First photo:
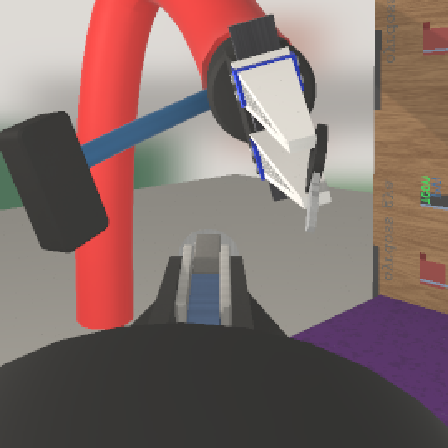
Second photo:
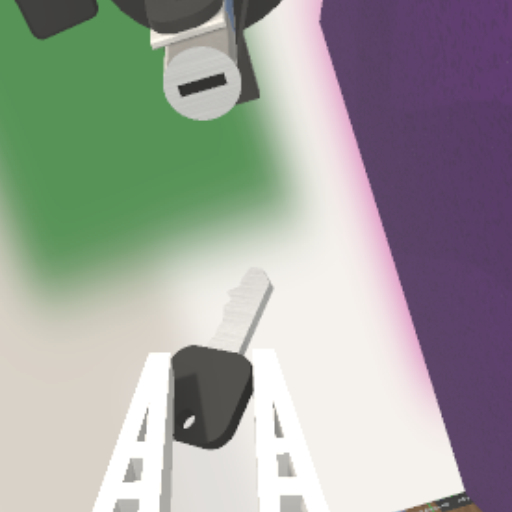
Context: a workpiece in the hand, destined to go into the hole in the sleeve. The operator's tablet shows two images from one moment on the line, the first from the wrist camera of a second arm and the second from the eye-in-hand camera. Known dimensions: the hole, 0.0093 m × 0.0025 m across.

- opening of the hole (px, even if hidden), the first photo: (208, 258)
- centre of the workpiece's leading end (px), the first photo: (311, 229)
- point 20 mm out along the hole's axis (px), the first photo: (210, 226)
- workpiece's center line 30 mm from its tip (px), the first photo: (316, 156)
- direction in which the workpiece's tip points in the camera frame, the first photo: [-0.21, 0.67, -0.72]
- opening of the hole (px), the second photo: (202, 84)
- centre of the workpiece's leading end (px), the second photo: (258, 270)
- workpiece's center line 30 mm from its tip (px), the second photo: (198, 402)
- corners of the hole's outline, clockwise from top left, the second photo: (177, 86), (223, 72), (227, 83), (181, 97)
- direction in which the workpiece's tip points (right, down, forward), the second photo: [0.39, -0.87, 0.30]
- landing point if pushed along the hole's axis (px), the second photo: (252, 197)
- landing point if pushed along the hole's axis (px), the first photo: (326, 267)
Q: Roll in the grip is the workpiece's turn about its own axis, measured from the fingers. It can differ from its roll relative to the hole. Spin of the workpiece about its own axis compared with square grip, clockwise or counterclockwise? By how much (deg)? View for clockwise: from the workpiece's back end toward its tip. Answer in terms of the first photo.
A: counterclockwise, 26°
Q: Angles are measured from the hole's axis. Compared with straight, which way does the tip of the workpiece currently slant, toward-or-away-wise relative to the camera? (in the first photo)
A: Away from the camera
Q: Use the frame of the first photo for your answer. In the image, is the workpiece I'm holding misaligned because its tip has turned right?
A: No
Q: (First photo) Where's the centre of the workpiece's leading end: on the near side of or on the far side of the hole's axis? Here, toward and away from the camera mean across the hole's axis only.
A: far side
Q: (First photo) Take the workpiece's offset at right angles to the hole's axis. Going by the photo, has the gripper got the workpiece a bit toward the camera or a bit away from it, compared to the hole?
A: A bit away from the camera, 7.2 mm.
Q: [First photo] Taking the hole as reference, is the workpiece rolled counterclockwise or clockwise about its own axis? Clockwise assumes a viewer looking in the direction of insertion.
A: counterclockwise
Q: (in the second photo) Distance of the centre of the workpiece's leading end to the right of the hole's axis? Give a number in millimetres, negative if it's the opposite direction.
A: +9.3
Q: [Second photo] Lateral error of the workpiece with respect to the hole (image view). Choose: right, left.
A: Right
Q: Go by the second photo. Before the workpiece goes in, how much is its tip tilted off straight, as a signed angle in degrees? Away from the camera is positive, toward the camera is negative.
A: -19°
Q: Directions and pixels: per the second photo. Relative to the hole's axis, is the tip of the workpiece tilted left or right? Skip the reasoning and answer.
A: right
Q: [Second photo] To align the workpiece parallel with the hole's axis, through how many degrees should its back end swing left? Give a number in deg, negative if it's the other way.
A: -25
